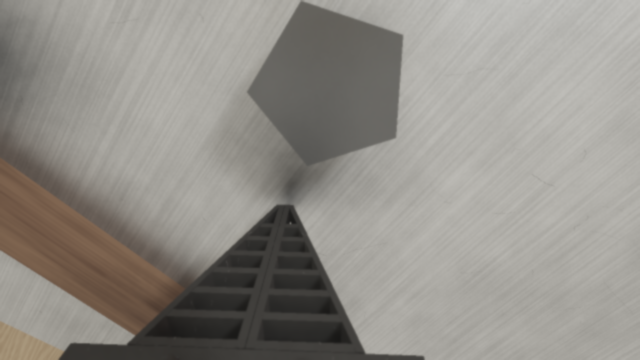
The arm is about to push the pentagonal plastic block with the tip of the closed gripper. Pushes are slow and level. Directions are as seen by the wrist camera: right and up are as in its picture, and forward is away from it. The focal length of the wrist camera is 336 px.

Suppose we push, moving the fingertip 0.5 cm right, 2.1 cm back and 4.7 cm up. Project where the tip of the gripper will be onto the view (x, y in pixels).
(291, 101)

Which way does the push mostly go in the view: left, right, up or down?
up

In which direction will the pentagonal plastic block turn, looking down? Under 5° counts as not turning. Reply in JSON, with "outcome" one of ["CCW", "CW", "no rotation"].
{"outcome": "CW"}

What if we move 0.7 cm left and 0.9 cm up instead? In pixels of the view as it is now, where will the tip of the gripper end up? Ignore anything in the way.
(270, 193)

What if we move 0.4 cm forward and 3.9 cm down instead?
(286, 291)
